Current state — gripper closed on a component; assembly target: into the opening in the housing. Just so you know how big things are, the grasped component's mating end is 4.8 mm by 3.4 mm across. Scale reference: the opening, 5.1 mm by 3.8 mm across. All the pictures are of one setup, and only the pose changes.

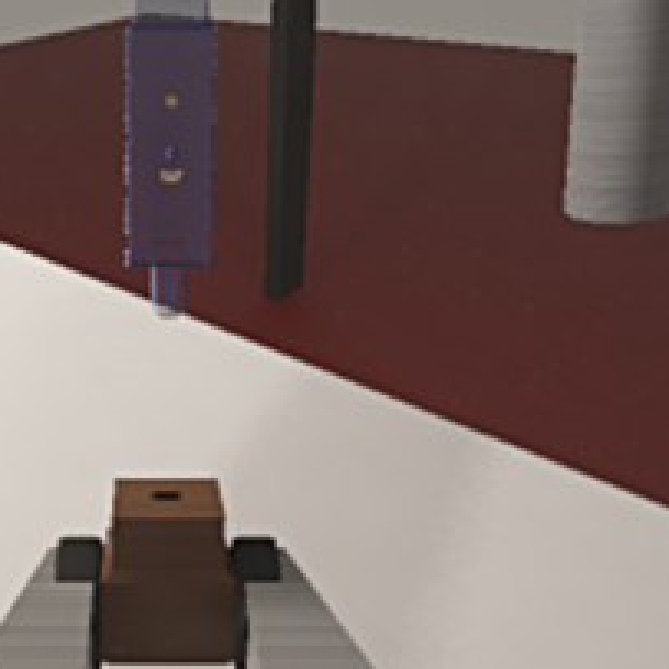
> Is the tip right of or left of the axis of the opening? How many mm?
0 mm
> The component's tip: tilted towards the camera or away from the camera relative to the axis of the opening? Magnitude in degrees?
0°
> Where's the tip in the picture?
(168, 316)

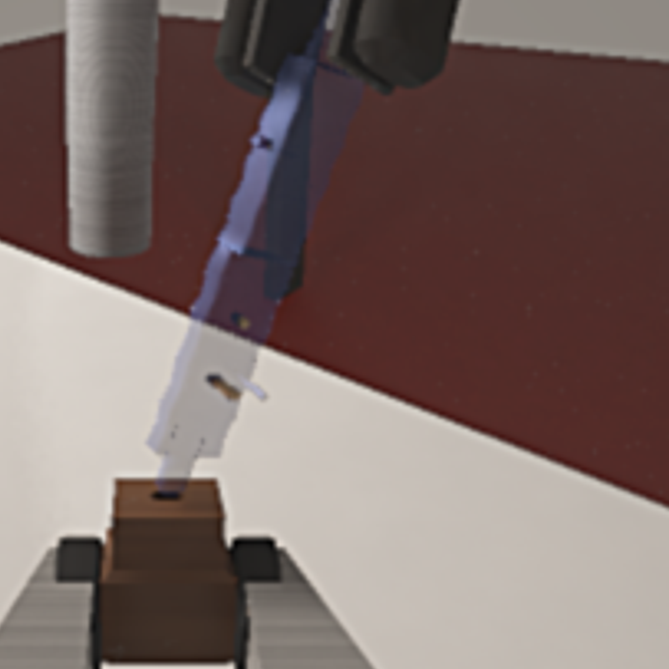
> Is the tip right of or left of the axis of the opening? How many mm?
0 mm
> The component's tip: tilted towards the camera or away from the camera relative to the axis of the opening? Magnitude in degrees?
5° away
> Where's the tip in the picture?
(167, 492)

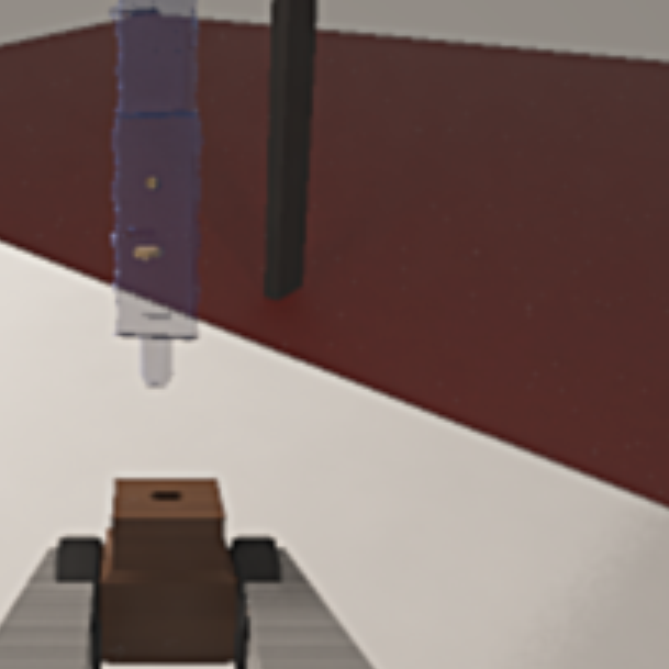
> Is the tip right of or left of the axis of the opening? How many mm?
2 mm left
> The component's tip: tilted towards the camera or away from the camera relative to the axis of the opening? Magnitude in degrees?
4° towards
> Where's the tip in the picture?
(156, 386)

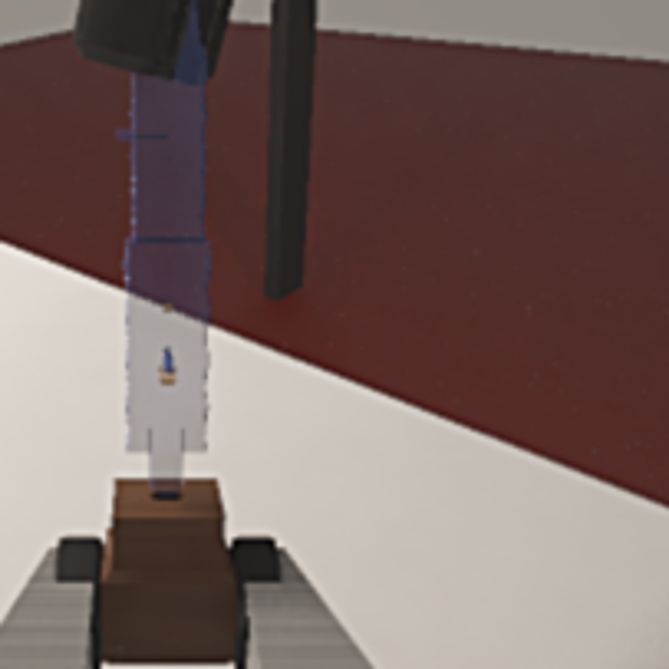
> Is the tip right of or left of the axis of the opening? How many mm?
0 mm
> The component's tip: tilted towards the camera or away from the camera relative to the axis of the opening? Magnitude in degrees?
0°
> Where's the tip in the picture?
(166, 494)

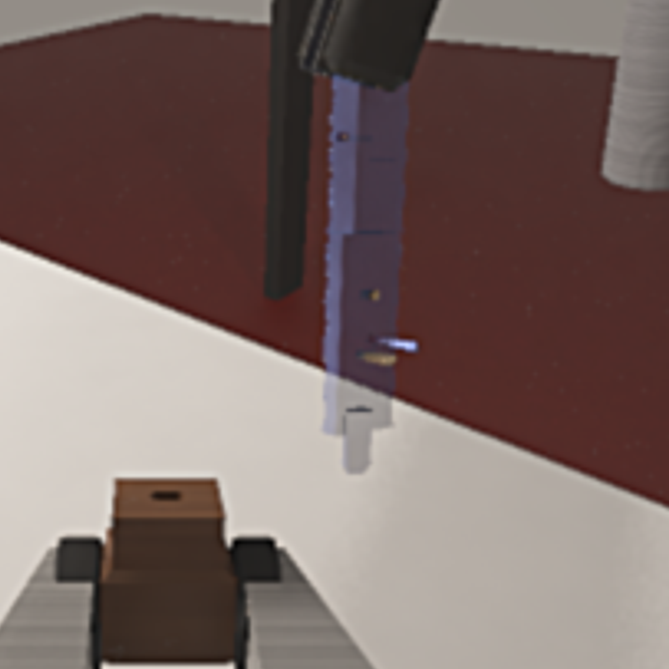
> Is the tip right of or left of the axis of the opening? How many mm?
29 mm right
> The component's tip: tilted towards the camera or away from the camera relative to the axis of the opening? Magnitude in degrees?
2° towards
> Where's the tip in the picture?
(355, 472)

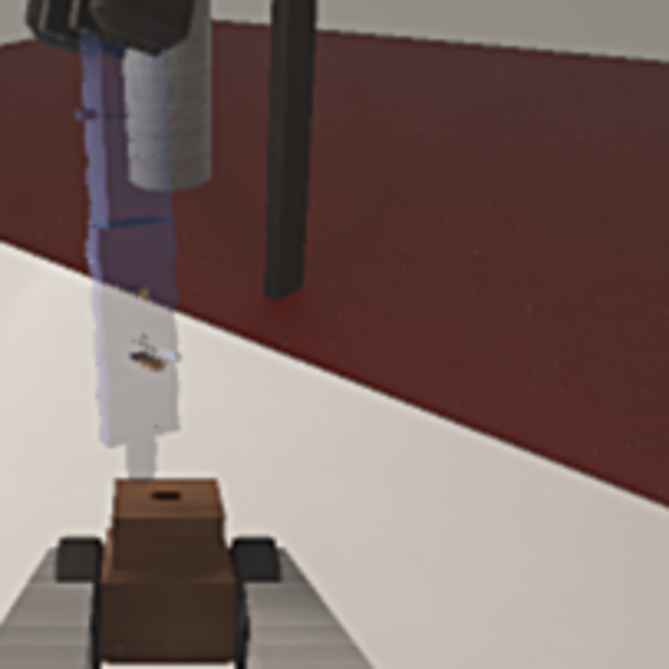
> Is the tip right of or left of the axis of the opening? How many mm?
4 mm left
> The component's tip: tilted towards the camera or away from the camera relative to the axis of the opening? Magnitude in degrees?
5° away
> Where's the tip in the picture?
(141, 479)

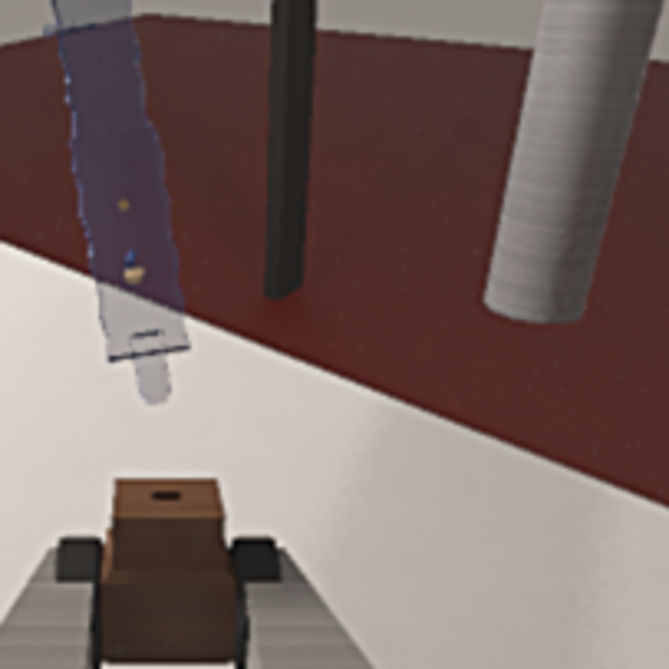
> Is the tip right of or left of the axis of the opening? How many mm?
2 mm left
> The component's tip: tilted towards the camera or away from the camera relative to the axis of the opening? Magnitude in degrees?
1° away
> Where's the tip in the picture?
(156, 402)
